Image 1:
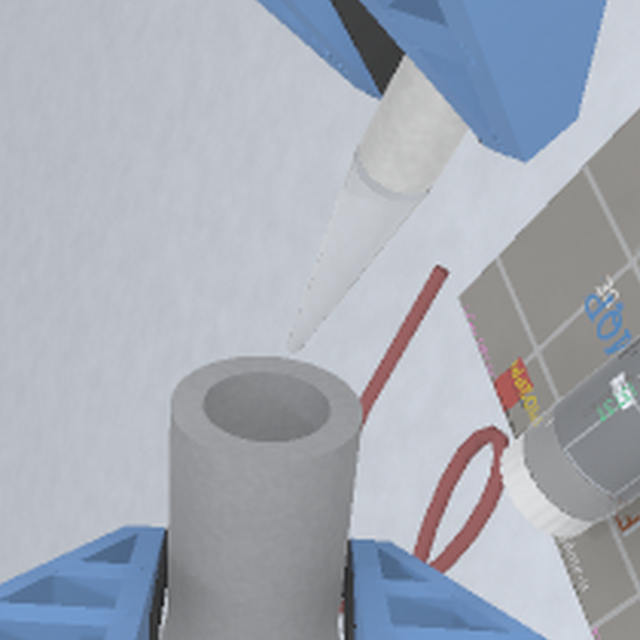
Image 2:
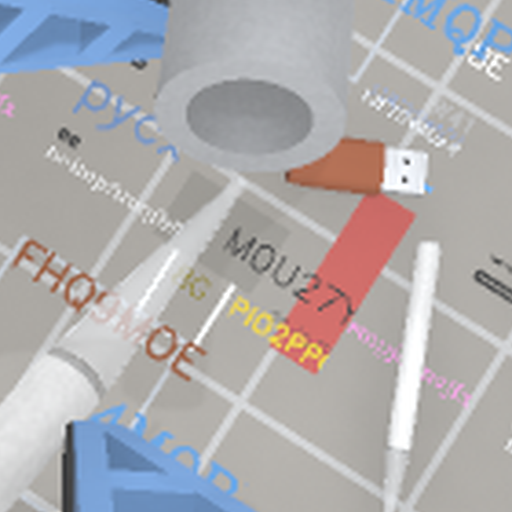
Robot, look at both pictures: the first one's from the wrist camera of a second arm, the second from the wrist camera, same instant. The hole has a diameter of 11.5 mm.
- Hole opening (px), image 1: [266, 405]
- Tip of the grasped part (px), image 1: [293, 347]
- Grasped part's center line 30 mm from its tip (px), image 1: [422, 118]
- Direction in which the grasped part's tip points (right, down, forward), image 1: [-0.28, 0.47, 0.83]
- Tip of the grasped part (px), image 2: [240, 182]
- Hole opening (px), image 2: [248, 118]
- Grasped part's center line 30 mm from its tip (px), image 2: [38, 417]
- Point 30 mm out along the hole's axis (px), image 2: [215, 412]
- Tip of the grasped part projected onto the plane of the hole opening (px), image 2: [246, 133]
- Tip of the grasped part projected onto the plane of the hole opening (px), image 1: [289, 399]
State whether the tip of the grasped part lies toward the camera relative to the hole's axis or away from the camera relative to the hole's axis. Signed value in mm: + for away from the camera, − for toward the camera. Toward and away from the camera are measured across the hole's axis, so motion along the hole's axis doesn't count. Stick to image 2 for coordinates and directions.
2.3
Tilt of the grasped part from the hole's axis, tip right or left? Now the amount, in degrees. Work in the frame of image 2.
Right, 29°
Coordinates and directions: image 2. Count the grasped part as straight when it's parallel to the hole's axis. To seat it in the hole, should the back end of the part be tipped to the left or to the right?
right
